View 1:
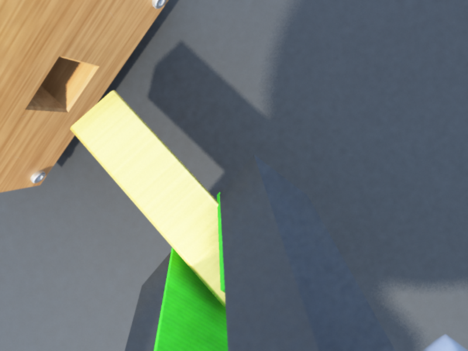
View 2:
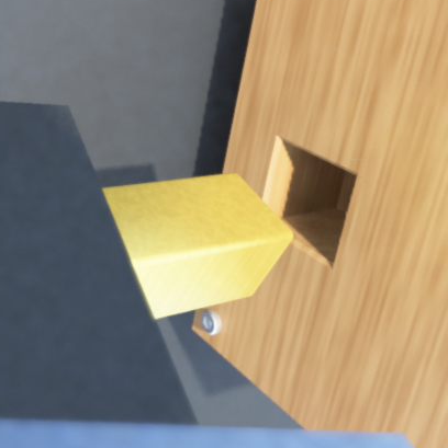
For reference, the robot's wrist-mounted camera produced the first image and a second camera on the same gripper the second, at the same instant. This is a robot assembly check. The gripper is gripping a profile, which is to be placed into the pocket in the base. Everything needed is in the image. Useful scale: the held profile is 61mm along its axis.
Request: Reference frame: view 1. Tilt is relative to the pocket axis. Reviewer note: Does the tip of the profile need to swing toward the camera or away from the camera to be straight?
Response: The tip needs to swing 3° toward the camera.
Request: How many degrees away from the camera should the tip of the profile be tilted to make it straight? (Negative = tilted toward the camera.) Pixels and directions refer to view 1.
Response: -3°
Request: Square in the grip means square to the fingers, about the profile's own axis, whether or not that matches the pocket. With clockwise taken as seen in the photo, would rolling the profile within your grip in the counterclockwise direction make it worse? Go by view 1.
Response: No
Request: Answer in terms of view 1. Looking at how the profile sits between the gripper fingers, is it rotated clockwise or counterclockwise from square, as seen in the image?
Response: Clockwise
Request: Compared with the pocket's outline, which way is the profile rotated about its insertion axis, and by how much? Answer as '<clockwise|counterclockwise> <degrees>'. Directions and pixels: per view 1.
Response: clockwise 19
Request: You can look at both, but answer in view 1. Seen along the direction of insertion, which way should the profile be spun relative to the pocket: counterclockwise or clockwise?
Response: It should be spun counterclockwise.
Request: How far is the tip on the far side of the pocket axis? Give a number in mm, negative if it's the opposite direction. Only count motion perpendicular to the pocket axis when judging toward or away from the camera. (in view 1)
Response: -4
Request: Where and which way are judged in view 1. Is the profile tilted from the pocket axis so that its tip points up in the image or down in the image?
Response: up
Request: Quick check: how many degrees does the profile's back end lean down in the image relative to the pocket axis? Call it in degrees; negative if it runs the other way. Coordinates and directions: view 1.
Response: 5
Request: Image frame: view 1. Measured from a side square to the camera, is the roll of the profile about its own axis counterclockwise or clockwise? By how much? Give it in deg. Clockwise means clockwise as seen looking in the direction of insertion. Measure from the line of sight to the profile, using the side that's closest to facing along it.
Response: counterclockwise, 5°
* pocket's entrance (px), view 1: (64, 86)
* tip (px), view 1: (102, 118)
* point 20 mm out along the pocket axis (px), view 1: (113, 132)
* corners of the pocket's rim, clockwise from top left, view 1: (60, 58), (96, 67), (67, 110), (28, 107)
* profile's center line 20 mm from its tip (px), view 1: (150, 170)
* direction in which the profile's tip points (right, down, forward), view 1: [-0.68, -0.71, 0.19]
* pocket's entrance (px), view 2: (303, 199)
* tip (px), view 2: (241, 234)
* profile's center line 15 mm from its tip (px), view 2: (173, 246)
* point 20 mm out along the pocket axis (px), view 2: (214, 214)
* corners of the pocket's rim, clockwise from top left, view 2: (278, 140), (352, 175), (329, 263), (261, 220)
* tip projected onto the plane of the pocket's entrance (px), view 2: (316, 220)
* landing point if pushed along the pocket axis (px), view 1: (60, 78)
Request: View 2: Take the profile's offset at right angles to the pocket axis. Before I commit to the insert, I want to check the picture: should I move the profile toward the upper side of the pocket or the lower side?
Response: Move it toward the upper side in the picture.
